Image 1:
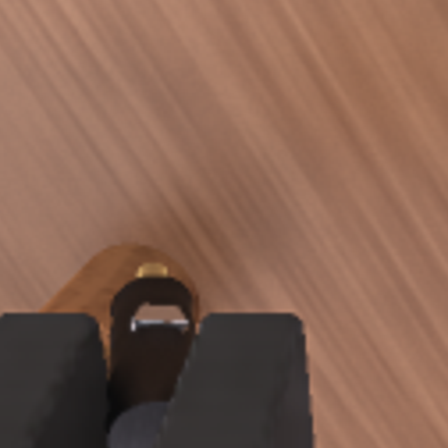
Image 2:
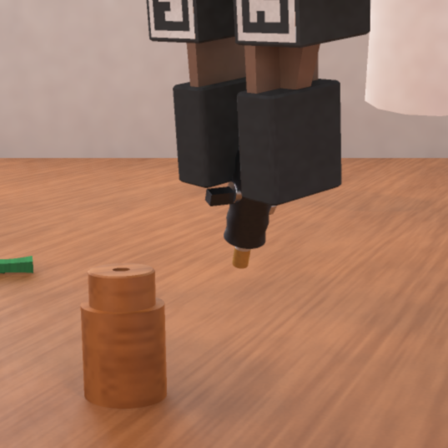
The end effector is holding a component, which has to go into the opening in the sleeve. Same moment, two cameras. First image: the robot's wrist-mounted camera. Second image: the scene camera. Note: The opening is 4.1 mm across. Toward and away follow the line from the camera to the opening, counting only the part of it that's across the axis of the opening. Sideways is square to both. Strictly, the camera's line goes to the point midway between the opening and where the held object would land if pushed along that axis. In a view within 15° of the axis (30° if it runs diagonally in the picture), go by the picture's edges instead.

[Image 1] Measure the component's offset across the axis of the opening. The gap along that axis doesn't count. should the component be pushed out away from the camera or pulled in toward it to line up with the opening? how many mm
pushed out away from the camera, 26.8 mm
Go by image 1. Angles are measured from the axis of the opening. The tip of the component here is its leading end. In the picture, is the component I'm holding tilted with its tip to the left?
Yes
